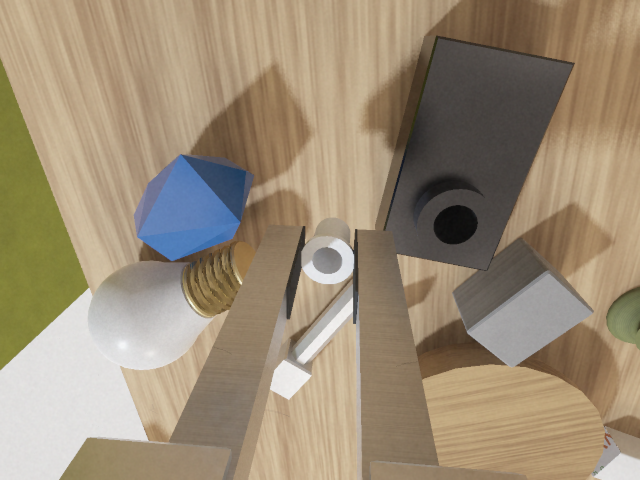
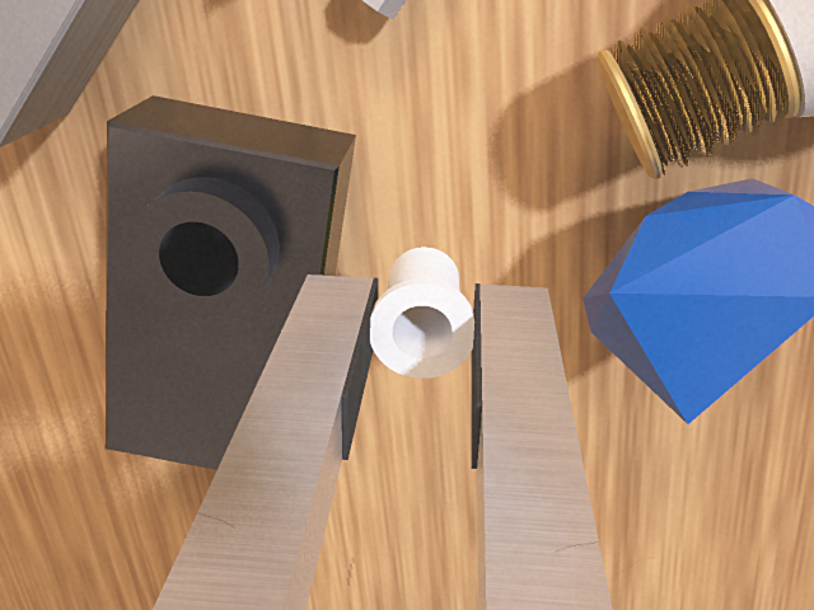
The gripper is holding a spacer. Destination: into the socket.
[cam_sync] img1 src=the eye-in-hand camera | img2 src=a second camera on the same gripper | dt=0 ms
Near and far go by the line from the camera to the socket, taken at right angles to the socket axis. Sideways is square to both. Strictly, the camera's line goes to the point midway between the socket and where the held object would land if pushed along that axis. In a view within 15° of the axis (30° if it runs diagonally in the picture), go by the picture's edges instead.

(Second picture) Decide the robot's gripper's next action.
Swing the spacer's back end 2.2° to the left, pivoting on its tip. Move the spacer 38.4 mm to the left and 19.8 mm away from the viewer. Then push it straight in.
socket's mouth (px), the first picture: (455,225)
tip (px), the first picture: (332,233)
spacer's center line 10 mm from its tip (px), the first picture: (330,246)
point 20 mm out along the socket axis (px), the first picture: (469,251)
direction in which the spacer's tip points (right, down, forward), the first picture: [0.12, -0.43, 0.89]
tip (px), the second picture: (424,279)
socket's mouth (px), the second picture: (198,259)
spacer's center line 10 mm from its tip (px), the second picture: (423,304)
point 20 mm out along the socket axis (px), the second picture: (161,306)
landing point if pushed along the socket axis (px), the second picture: (426,261)
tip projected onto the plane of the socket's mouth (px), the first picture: (333,224)

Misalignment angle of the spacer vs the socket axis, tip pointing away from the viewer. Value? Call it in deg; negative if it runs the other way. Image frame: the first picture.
+0.9

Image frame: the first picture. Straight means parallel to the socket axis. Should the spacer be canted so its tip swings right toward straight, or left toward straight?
Left

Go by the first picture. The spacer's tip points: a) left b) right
b
